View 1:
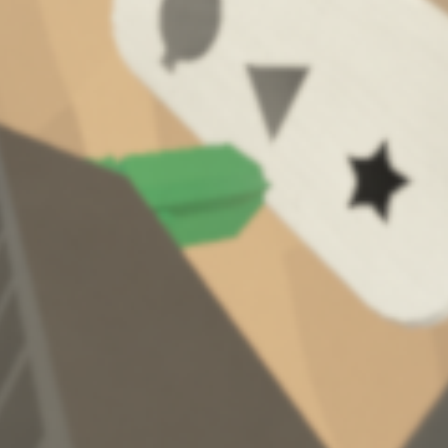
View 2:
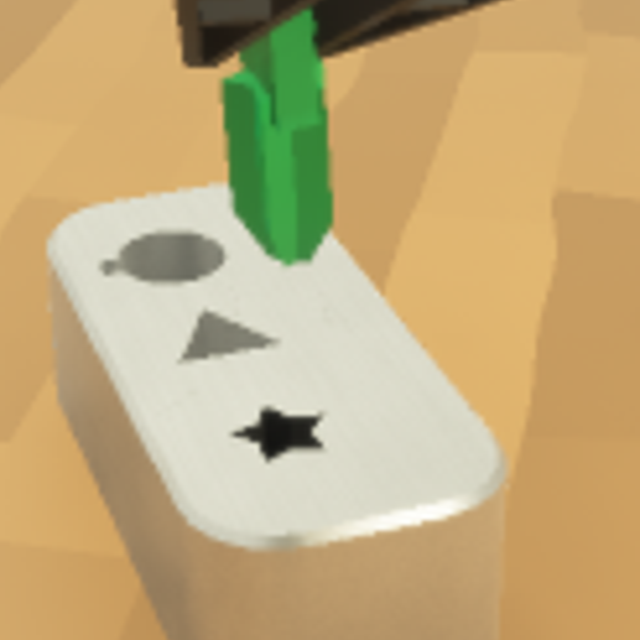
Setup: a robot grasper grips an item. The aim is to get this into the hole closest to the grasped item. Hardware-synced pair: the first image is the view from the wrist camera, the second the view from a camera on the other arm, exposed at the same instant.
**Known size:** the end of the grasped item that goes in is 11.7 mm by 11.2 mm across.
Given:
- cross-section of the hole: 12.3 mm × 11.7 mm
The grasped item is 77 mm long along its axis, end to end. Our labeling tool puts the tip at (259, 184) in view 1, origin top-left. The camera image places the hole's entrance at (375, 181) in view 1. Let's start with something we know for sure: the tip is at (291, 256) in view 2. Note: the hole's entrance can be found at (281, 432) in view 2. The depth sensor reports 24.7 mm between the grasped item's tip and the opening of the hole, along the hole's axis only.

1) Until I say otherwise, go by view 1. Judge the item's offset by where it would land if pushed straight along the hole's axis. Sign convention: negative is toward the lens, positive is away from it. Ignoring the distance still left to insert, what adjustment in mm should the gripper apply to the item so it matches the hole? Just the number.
1.9
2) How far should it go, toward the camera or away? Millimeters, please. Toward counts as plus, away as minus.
-1.9 mm
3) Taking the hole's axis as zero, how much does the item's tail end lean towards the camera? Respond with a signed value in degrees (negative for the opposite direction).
0
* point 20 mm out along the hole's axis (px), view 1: (274, 181)
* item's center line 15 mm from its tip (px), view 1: (170, 198)
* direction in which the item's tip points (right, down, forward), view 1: [0.78, -0.11, 0.62]
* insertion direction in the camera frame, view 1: [0.78, -0.01, 0.62]
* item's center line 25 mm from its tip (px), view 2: (276, 61)
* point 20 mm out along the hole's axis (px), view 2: (280, 286)
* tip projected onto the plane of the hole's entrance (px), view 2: (293, 439)
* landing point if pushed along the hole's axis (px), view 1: (386, 184)
